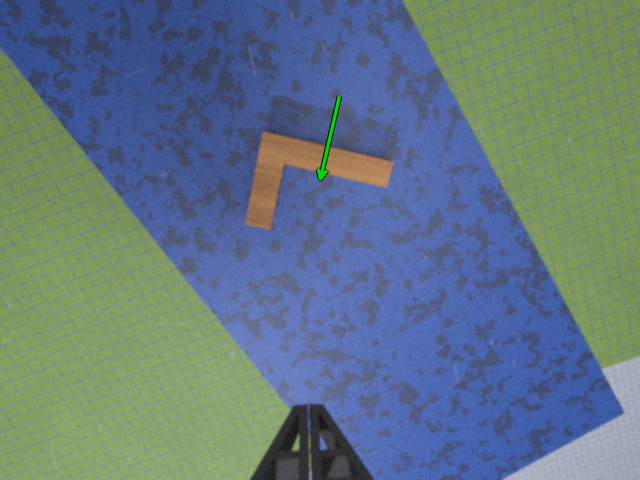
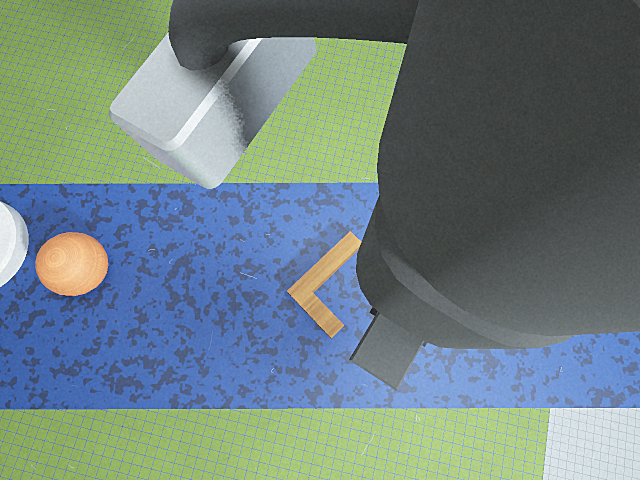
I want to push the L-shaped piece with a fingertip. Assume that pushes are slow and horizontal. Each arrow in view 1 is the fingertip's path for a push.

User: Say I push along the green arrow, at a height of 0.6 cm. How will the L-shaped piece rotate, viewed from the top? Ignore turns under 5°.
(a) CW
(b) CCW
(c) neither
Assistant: a
